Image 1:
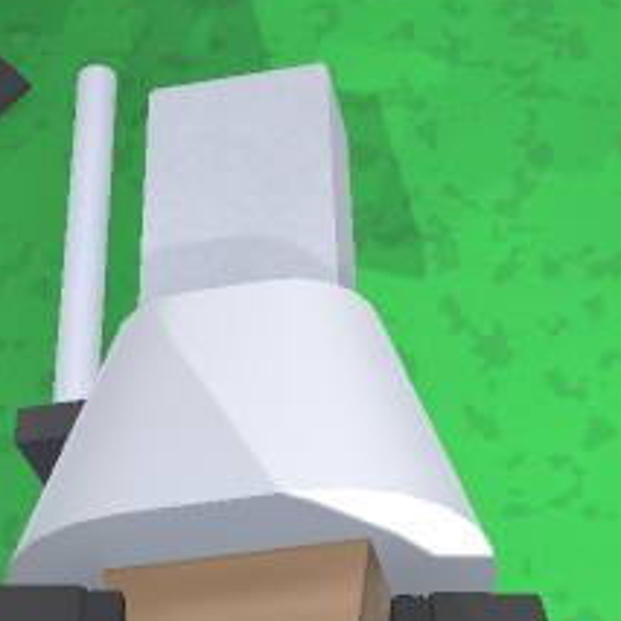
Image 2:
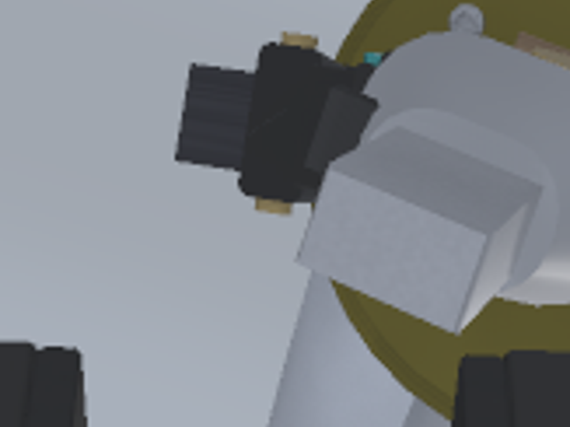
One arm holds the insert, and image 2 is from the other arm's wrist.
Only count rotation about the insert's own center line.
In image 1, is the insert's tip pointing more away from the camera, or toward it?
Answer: away
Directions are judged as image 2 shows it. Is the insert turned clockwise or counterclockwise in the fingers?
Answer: clockwise
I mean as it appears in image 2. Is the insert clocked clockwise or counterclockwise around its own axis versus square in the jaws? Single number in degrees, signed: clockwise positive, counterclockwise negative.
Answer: 14
